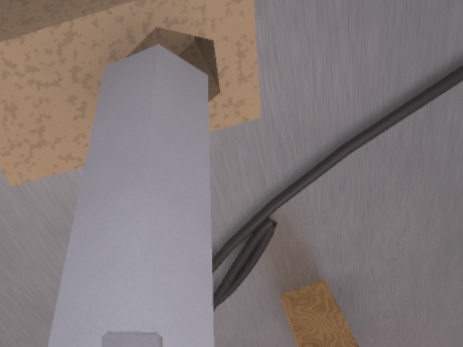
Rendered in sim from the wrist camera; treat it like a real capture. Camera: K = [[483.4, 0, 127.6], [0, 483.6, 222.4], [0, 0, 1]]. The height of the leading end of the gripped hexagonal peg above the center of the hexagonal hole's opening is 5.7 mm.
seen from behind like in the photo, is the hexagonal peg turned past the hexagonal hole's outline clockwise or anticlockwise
clockwise
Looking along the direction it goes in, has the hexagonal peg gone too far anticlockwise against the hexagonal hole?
No
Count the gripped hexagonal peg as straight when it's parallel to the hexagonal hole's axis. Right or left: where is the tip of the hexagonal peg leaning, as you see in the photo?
right
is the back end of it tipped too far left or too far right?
left
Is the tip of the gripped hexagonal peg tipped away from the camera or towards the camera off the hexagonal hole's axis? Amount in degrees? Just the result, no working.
towards, 2.4°
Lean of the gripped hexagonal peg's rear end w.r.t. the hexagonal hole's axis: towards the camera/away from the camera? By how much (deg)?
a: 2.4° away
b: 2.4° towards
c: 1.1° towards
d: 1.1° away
a
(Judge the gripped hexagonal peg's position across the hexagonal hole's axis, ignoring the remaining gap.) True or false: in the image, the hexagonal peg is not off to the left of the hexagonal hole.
False
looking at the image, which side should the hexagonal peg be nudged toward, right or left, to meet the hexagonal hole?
right
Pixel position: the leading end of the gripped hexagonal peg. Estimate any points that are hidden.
(154, 94)
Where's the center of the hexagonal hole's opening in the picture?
(168, 81)
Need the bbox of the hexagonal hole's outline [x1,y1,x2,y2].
[114, 28, 219, 126]
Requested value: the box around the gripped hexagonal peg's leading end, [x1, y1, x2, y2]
[107, 48, 204, 133]
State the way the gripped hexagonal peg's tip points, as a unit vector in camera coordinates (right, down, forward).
[0.09, -0.78, 0.62]
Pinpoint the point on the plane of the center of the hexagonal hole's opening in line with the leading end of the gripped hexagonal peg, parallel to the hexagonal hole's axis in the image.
(151, 85)
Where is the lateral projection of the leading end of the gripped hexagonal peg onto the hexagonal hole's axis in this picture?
(171, 89)
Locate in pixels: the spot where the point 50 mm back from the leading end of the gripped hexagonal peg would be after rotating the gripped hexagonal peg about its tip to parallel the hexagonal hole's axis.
(182, 188)
